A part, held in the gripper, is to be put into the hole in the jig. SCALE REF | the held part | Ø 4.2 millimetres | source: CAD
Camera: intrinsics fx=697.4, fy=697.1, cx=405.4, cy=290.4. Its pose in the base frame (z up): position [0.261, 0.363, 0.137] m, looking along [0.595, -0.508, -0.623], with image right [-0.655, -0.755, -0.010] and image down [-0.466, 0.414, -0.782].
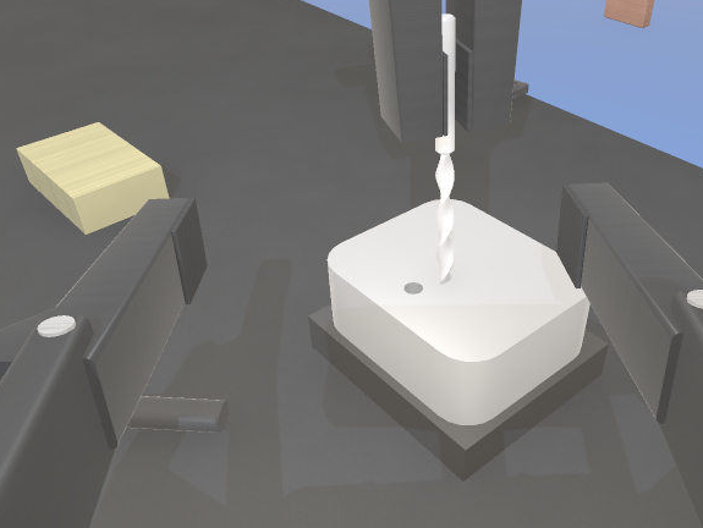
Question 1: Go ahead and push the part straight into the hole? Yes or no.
No. Shift the part 8 mm to the left and 3 mm toward the viewer. Then slide it straight in.
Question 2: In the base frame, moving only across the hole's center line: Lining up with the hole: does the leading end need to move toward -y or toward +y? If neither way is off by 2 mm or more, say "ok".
+y
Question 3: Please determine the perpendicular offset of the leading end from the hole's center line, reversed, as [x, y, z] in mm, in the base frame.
[2.9, 7.8, 0.0]
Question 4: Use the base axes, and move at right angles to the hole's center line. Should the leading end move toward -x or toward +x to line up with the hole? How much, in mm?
3 mm +x
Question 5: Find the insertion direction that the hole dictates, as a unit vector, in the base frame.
[0.00, 0.00, -1.00]
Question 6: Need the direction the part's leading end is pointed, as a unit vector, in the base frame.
[-0.04, 0.00, -1.00]
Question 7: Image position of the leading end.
(445, 280)
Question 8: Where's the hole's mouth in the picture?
(413, 288)
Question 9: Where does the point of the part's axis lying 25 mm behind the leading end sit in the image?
(444, 189)
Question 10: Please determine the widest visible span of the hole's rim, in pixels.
19
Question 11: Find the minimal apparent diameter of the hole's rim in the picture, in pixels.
12
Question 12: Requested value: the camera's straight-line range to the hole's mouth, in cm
16.9 cm
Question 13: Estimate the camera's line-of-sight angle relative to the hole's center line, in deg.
52
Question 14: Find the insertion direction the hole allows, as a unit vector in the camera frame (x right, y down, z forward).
[0.01, 0.78, 0.62]
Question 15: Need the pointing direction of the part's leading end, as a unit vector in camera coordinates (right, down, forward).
[0.04, 0.80, 0.60]
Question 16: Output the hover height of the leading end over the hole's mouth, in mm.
0
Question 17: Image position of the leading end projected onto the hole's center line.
(413, 287)
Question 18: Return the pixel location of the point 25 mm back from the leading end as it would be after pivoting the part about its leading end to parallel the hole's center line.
(447, 191)
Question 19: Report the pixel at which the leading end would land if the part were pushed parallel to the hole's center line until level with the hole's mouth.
(445, 280)
